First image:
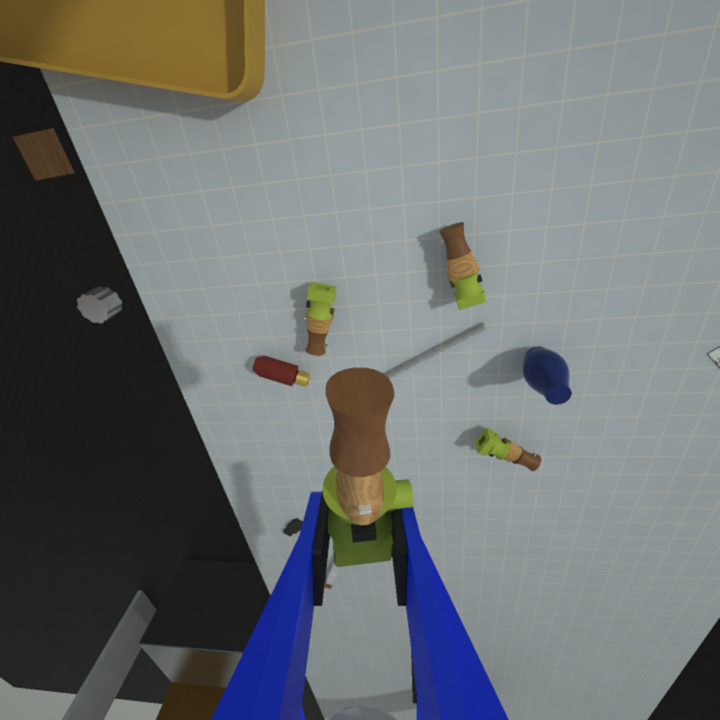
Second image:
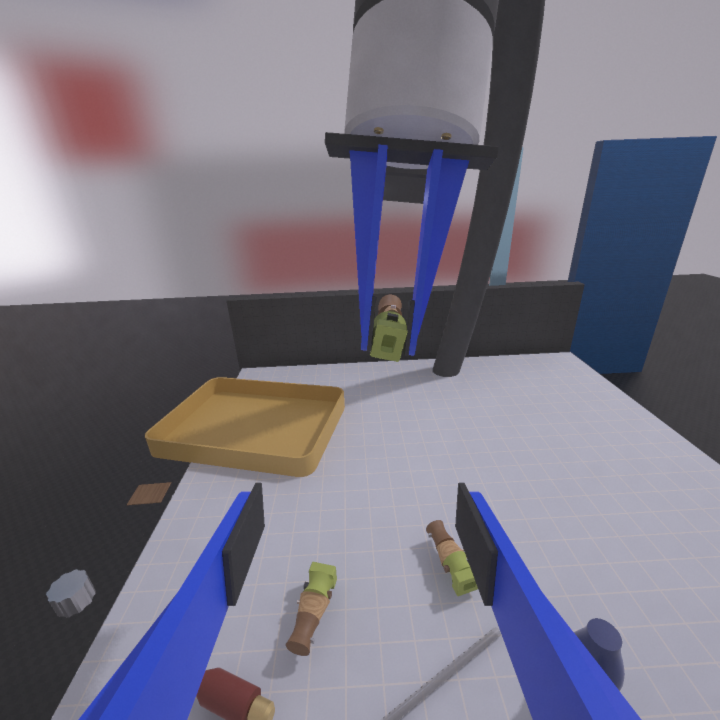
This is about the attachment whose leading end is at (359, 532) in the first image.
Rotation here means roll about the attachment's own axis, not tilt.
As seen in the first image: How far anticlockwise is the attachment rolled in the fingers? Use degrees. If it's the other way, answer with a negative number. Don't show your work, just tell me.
+7

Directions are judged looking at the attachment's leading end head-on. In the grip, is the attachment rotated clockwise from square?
yes

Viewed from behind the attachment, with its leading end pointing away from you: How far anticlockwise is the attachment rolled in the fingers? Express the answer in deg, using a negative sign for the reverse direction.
+7

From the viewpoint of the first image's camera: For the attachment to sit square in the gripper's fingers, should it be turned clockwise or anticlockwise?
clockwise
